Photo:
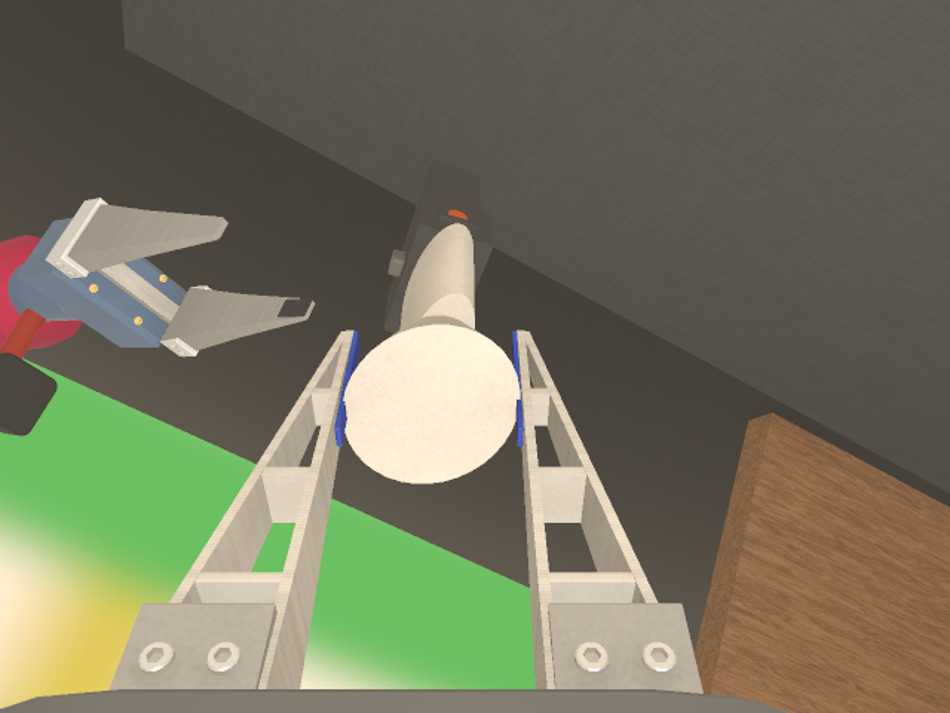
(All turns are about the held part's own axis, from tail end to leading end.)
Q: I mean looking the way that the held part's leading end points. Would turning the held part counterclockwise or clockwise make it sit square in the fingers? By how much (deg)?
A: 19.1 degrees counterclockwise
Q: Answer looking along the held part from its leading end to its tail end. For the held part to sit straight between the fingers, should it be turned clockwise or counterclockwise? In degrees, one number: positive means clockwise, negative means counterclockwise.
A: 19.1
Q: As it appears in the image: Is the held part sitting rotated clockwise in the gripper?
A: yes
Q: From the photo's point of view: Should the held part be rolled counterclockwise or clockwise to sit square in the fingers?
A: counterclockwise
